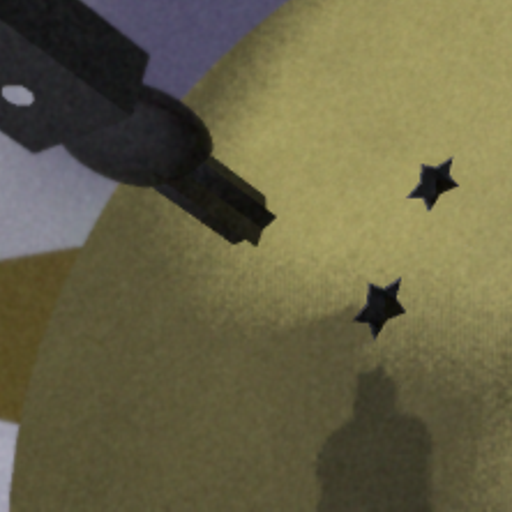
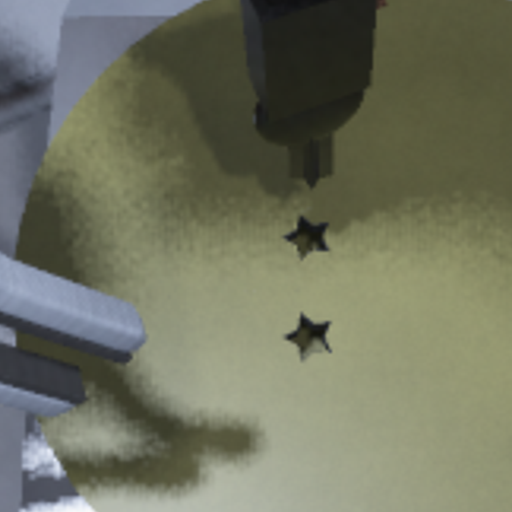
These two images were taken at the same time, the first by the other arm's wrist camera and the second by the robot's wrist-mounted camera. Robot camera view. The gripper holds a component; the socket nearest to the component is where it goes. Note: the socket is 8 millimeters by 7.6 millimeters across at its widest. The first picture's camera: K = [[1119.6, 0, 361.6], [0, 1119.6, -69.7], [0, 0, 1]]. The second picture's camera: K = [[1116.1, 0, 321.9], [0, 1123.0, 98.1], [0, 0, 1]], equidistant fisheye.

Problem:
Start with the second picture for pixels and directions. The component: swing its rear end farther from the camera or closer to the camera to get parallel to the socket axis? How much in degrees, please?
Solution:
2° closer

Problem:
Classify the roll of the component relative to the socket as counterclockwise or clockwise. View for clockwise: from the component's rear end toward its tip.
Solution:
counterclockwise

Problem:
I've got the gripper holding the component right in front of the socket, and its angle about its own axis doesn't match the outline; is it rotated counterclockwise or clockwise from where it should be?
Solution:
It's rotated 21° counterclockwise from where it should be.

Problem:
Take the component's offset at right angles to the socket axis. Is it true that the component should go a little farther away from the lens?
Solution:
No

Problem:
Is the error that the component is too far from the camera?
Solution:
Yes

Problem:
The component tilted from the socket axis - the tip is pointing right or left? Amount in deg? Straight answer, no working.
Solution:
1° right

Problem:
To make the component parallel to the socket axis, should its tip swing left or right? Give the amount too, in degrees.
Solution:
1° left
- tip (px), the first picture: (255, 224)
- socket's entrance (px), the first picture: (380, 306)
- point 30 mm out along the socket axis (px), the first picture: (228, 185)
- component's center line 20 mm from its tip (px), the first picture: (136, 137)
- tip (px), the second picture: (310, 171)
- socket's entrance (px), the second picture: (308, 237)
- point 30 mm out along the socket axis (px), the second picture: (311, 163)
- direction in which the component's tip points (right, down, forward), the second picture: [0.00, 0.50, 0.86]
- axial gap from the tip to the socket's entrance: 24.0 mm
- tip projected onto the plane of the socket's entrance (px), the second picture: (308, 228)
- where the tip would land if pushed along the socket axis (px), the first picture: (374, 317)

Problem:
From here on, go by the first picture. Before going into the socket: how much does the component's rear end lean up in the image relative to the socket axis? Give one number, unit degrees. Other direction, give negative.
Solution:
-1

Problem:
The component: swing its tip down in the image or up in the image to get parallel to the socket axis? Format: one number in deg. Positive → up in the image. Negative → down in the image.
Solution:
-1
